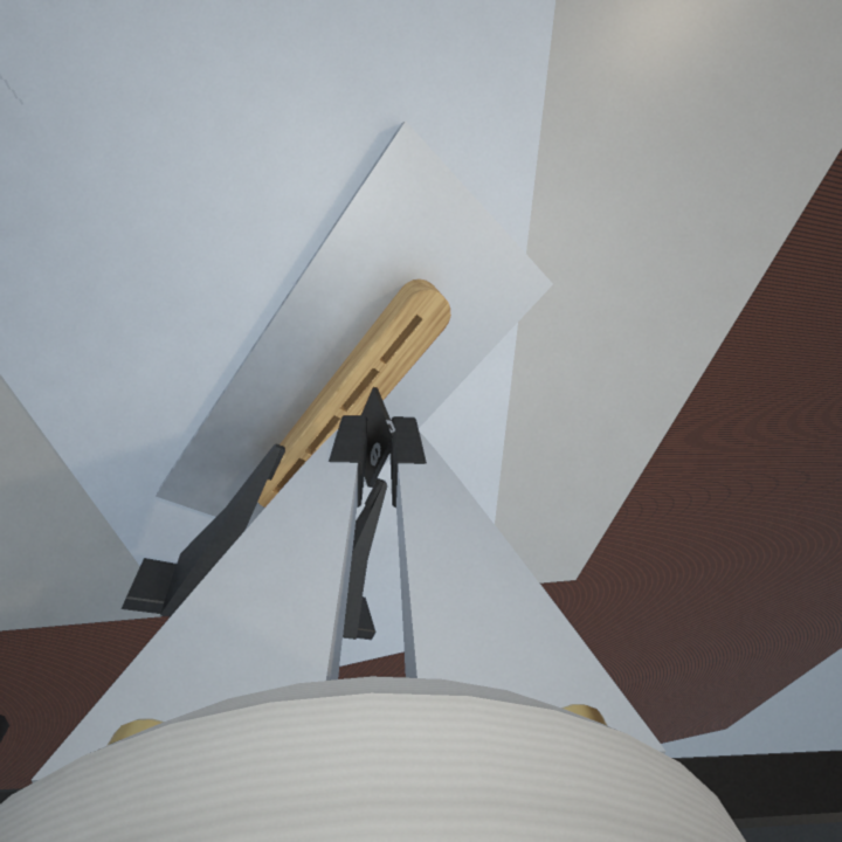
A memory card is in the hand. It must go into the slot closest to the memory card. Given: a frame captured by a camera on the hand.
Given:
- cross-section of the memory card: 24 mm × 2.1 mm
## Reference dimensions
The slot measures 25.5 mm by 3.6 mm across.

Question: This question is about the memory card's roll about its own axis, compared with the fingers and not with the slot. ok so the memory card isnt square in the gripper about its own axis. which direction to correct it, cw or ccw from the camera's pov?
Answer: ccw

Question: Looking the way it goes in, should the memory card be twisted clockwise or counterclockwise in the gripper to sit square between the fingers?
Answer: It should be twisted counterclockwise in the gripper.

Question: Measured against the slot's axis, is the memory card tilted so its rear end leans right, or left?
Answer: Right

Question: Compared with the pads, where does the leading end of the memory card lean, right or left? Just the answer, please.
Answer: Left

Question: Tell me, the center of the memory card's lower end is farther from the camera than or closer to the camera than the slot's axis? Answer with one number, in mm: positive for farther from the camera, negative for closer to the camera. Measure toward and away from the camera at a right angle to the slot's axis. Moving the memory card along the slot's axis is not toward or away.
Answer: -1.9

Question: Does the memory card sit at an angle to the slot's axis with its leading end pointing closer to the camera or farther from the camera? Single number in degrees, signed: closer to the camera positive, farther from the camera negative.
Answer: 3.9

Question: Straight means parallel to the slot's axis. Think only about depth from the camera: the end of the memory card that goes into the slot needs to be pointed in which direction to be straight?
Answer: Away from the camera

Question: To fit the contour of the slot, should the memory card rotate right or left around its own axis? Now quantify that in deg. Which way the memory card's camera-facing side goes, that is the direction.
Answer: Right, 16.8 degrees

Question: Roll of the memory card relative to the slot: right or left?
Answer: Left

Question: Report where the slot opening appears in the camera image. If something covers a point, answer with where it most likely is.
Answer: (359, 390)

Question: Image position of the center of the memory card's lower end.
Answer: (364, 411)

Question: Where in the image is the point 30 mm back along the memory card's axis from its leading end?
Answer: (380, 459)

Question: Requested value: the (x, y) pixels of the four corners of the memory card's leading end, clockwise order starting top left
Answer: (372, 386), (377, 387), (357, 434), (352, 433)

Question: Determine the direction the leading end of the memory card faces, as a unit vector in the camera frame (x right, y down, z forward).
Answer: [-0.28, -0.59, 0.76]

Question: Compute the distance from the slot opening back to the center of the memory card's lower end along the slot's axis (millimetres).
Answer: 20.7 mm

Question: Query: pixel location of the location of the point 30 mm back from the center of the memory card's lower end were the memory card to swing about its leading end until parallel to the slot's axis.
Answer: (372, 456)

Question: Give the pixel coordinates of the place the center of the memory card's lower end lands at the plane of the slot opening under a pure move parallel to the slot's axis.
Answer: (360, 386)
